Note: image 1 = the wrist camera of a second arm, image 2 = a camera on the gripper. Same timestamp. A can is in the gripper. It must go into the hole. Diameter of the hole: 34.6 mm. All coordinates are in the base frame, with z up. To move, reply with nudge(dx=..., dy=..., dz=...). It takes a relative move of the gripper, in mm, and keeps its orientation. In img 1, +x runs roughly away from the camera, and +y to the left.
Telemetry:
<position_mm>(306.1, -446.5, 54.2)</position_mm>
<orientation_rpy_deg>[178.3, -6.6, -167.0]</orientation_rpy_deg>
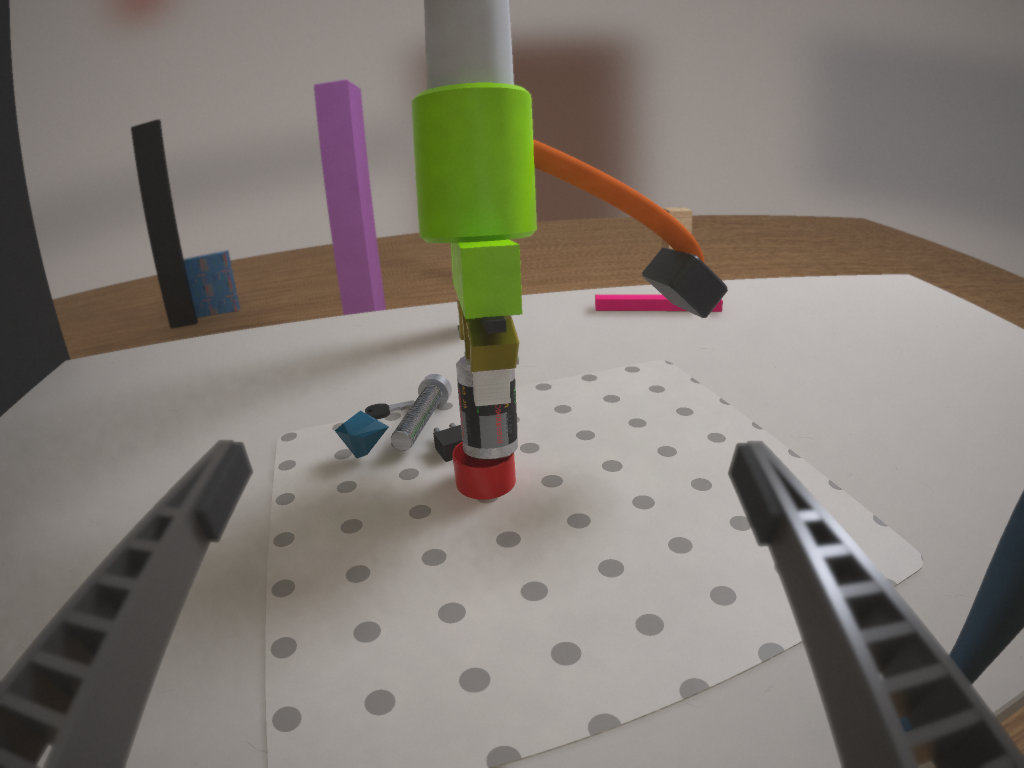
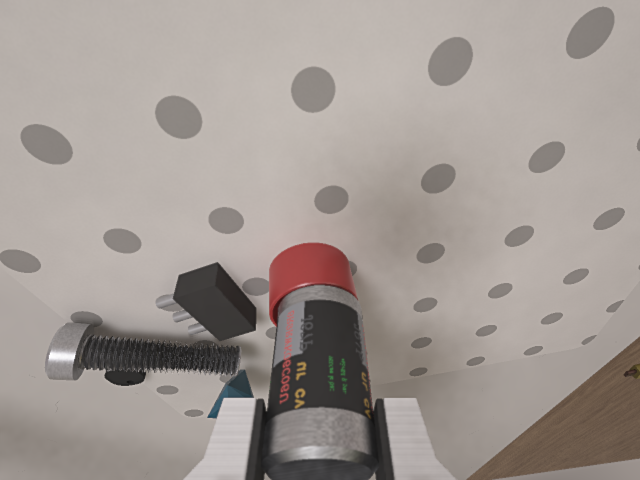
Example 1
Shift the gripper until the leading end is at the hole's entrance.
nudge(dx=0.9, dy=4.9, dz=-1.8)

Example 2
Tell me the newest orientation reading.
[178.3, -6.6, -167.0]
